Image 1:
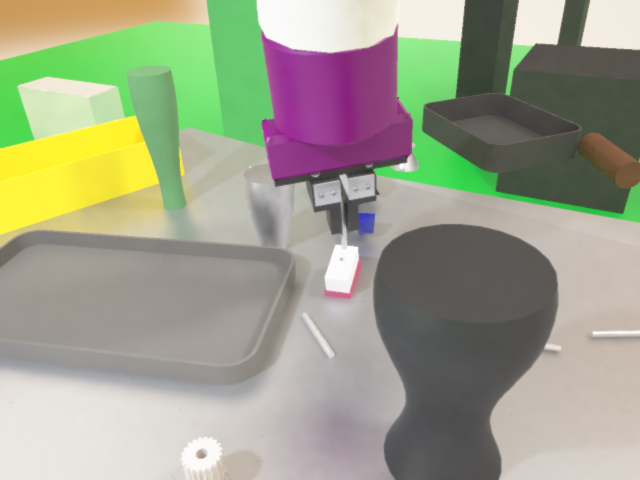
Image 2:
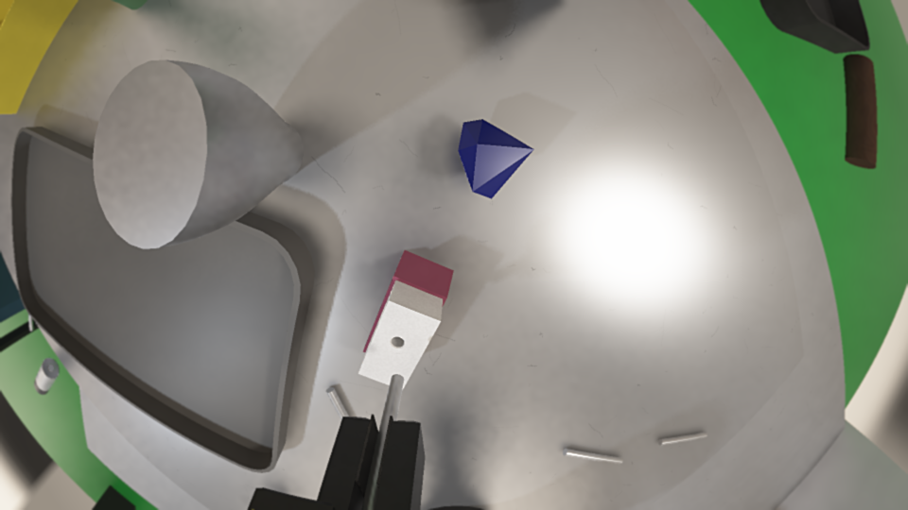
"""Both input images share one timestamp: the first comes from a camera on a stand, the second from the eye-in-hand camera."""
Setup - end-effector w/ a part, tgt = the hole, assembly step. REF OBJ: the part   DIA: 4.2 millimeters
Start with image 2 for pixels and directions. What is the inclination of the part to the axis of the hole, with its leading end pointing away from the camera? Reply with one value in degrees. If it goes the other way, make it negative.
0.0

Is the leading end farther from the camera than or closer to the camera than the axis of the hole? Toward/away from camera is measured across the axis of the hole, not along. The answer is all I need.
farther

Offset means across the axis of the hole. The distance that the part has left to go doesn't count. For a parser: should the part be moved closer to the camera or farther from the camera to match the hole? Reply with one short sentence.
It should be moved closer to the camera.

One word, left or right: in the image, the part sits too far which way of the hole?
right

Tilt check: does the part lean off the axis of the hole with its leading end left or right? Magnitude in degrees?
0.0°
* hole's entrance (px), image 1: (342, 258)
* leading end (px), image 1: (344, 248)
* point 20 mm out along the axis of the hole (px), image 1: (340, 238)
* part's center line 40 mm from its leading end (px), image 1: (341, 205)
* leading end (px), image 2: (397, 378)
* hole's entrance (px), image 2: (397, 342)
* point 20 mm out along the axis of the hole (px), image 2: (387, 385)
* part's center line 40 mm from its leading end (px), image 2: (373, 495)
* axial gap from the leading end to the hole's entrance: 13.5 mm
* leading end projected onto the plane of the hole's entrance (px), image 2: (403, 350)
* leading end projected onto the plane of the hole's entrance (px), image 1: (345, 261)
